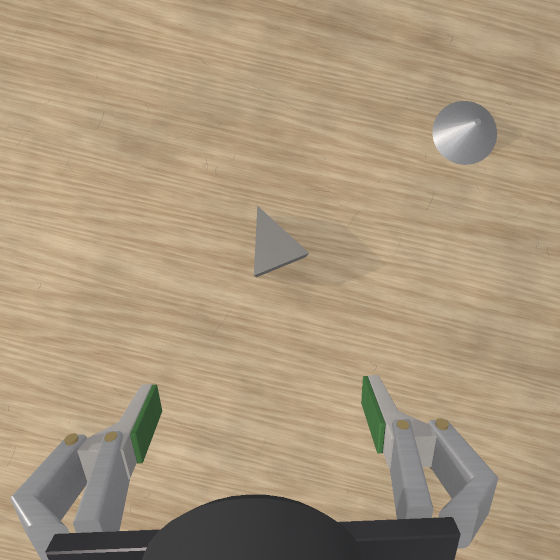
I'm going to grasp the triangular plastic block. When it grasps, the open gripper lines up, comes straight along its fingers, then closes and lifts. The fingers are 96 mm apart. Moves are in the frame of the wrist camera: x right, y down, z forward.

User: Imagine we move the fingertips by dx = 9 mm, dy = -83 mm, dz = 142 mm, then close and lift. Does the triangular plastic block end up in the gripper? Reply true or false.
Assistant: true

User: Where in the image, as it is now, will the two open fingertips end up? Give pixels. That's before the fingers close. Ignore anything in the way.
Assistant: [224, 248] and [336, 244]

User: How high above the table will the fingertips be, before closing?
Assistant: 15 mm

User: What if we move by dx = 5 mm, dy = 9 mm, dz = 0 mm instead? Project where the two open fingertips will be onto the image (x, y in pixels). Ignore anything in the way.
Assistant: [170, 417] and [372, 409]

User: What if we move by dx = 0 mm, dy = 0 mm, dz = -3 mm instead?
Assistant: [158, 399] and [363, 391]

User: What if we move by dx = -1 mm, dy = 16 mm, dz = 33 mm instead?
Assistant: [177, 407] and [347, 400]

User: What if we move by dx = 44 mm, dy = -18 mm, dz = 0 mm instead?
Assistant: [253, 359] and [454, 351]
